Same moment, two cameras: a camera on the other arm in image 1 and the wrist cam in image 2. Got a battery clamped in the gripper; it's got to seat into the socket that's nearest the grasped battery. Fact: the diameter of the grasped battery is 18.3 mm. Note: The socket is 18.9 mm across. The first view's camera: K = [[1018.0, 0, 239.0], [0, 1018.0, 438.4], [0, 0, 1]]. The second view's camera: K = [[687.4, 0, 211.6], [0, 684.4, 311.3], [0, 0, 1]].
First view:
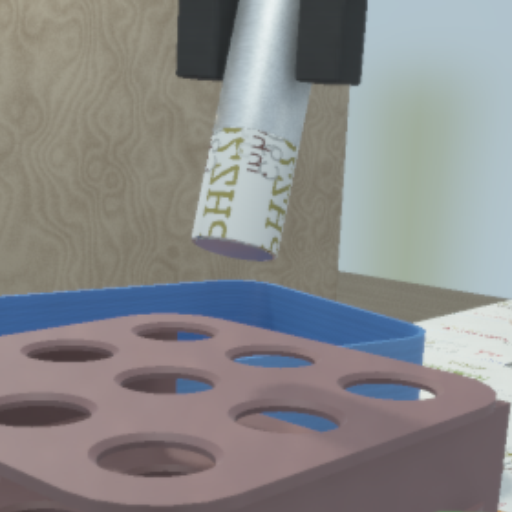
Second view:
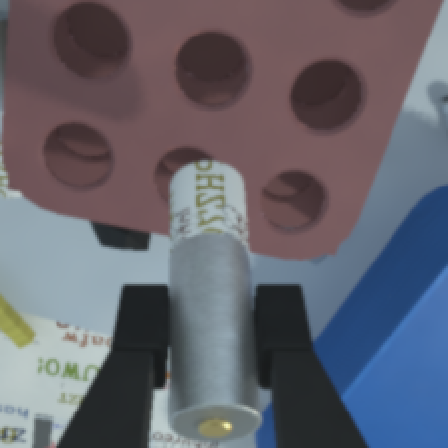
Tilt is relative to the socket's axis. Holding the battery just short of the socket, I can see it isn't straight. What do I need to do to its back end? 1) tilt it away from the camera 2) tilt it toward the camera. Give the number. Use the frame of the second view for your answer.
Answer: 2
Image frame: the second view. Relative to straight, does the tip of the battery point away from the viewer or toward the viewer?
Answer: toward
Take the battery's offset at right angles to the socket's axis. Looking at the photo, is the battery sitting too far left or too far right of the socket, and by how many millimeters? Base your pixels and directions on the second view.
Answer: Too far right, 5.5 mm
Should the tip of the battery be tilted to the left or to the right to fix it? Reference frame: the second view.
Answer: The tip should be tilted to the right.
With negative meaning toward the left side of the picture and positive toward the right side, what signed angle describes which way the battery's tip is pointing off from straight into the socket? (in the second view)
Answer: -2°
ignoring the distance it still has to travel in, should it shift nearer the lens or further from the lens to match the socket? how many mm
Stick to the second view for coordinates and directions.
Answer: further from the lens, 8.8 mm
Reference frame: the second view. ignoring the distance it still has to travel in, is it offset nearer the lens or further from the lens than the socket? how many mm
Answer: nearer the lens, 8.8 mm
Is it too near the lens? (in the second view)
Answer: Yes
